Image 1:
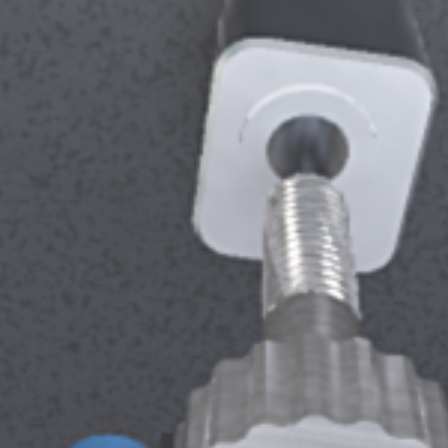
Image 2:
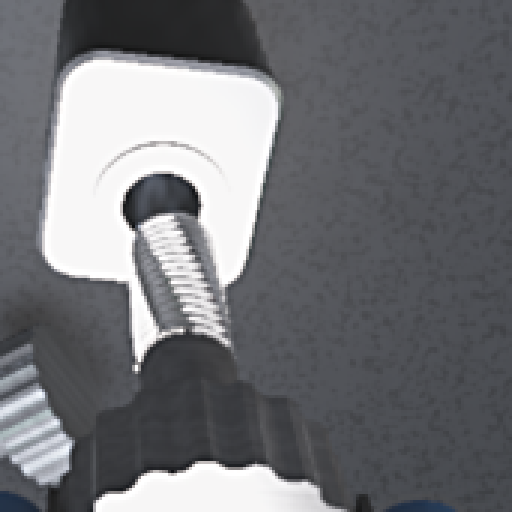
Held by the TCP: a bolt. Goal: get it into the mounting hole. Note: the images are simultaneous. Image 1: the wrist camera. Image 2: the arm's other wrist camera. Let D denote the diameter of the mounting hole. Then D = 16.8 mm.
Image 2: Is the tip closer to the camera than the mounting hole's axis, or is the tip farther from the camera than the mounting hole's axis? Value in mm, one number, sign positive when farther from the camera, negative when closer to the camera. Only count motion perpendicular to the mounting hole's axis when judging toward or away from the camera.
-2

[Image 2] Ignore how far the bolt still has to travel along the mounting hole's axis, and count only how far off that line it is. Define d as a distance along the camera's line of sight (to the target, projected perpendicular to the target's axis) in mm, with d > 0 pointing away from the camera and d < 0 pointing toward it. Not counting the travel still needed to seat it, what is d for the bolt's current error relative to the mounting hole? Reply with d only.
-2

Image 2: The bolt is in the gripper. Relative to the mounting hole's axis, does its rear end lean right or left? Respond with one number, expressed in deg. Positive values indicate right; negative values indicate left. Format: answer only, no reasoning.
0
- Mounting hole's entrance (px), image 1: [307, 151]
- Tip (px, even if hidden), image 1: [305, 208]
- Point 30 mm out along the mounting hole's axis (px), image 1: [312, 233]
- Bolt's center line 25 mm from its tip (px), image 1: [309, 288]
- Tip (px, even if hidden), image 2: [171, 246]
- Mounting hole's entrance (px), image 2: [161, 206]
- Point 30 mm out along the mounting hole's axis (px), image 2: [170, 293]
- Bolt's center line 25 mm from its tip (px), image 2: [181, 328]
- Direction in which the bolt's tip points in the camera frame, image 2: [0.00, -0.47, 0.88]
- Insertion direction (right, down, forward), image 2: [0.00, -0.47, 0.88]
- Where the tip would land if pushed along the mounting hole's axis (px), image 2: [165, 197]
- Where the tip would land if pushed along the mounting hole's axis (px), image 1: [303, 161]
